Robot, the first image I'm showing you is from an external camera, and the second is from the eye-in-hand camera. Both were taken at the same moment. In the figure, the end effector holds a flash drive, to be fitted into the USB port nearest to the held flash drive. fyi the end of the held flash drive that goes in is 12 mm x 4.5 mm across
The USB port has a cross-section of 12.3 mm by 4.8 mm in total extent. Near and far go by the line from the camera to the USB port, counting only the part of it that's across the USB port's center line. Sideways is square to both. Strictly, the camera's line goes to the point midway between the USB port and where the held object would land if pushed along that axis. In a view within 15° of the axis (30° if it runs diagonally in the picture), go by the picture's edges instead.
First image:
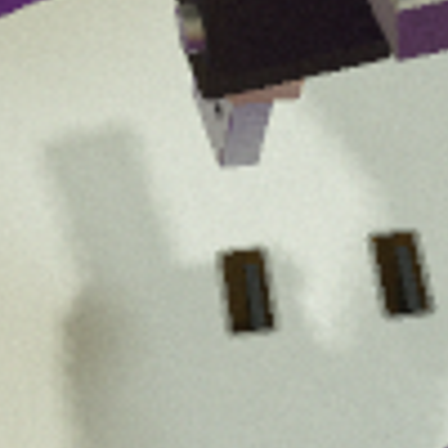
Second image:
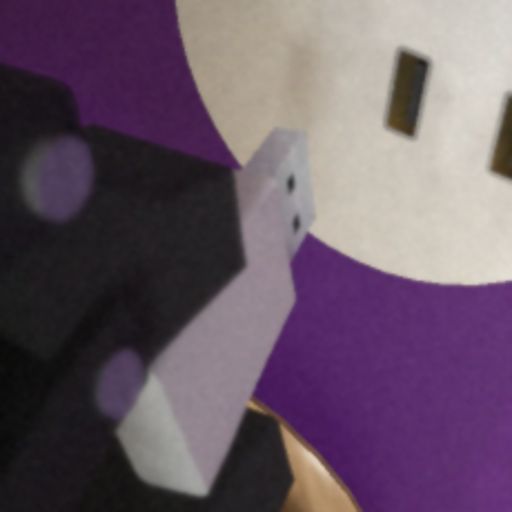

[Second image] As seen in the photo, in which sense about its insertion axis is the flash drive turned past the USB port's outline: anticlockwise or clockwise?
anticlockwise
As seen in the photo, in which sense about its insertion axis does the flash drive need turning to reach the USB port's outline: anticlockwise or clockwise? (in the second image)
clockwise
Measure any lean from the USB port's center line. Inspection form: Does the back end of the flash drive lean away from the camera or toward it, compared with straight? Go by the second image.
The back end leans 5° toward the camera.
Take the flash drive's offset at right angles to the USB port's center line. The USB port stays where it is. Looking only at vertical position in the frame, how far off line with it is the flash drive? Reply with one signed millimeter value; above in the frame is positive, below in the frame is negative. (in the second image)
+1 mm
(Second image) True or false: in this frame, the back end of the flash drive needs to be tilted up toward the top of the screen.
True
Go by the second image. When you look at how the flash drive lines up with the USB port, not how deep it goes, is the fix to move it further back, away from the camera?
No
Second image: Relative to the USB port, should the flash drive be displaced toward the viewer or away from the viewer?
Toward the viewer
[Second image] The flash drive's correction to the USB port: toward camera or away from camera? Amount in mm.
Toward camera, 1 mm.
